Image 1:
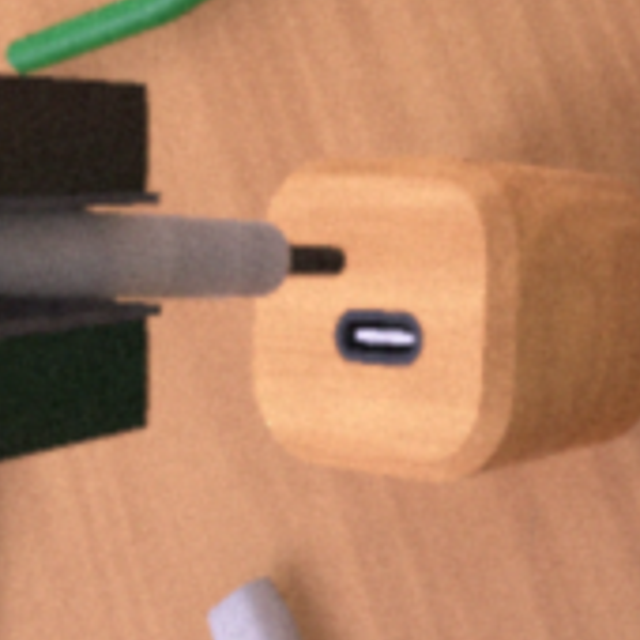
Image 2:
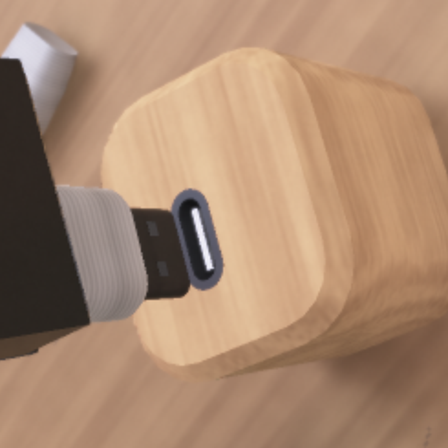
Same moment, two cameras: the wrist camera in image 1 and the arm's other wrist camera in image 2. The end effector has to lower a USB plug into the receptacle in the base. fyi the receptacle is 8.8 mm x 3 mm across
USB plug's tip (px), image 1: (310, 260)
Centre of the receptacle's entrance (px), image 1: (377, 337)
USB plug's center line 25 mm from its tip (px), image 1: (8, 251)
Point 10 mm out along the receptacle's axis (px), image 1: (293, 344)
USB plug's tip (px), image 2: (173, 253)
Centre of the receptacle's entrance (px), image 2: (196, 239)
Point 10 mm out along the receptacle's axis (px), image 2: (124, 239)
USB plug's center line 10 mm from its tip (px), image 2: (88, 254)
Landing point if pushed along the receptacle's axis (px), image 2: (258, 251)
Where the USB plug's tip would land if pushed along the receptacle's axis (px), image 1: (413, 260)
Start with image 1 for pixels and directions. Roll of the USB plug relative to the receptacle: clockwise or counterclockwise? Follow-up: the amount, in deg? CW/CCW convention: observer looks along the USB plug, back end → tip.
0°
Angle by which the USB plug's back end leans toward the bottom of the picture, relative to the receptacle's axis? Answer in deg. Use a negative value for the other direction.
-1
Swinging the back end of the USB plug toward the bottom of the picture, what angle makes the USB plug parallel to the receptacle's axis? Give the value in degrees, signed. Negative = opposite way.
1
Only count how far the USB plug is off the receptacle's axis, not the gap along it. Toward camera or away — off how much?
4.3 mm toward the camera.
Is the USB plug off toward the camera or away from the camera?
toward the camera
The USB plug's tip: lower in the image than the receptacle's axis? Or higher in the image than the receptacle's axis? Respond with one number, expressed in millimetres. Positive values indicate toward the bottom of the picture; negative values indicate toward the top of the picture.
-6.7
